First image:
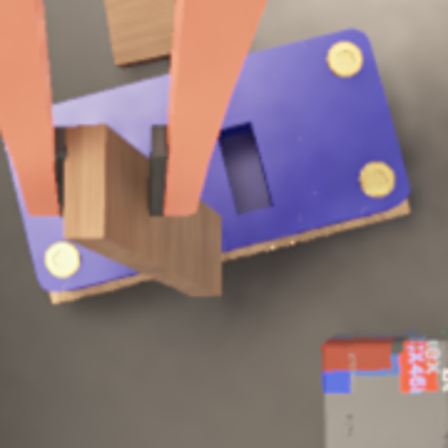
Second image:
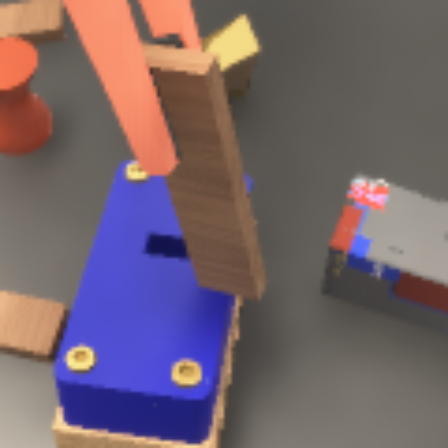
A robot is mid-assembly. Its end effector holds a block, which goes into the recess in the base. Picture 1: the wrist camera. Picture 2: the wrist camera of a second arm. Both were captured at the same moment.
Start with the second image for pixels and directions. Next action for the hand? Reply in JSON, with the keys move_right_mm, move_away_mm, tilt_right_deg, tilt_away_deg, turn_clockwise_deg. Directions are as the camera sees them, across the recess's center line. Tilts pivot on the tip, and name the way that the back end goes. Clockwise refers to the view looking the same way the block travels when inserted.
{"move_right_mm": -12.2, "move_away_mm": 12.3, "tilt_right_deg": 10, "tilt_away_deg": 7, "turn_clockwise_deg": -13}
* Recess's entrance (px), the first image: (244, 167)
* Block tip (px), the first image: (207, 256)
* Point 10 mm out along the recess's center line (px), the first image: (243, 162)
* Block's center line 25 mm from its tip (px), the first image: (172, 234)
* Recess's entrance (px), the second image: (179, 247)
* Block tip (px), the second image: (232, 284)
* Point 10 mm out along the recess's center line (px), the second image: (179, 217)
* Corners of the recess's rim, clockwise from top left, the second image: (148, 233), (215, 241), (211, 262), (142, 254)
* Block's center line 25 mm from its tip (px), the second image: (214, 215)
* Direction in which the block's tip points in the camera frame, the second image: [0.17, 0.45, 0.88]
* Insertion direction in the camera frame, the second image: [-0.01, 0.56, 0.83]
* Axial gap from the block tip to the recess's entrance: 1.5 mm
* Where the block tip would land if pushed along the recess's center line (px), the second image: (232, 288)
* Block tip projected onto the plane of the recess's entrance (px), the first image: (207, 256)

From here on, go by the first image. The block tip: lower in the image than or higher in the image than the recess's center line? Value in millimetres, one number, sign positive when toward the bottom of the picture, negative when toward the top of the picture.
15.9
